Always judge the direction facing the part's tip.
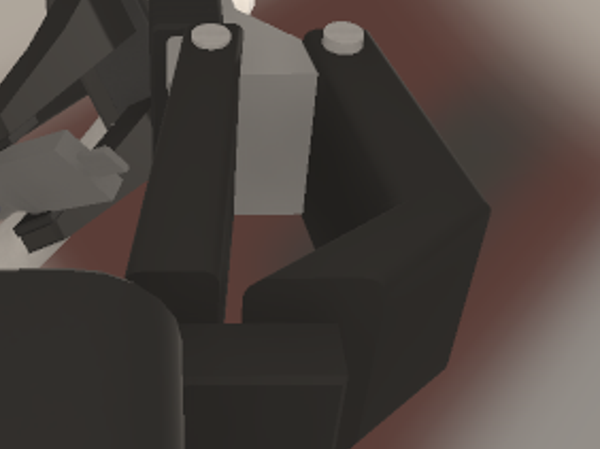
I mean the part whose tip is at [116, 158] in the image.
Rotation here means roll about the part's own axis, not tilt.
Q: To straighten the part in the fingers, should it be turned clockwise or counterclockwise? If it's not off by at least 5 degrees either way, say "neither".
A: clockwise
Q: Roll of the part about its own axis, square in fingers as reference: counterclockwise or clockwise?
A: counterclockwise
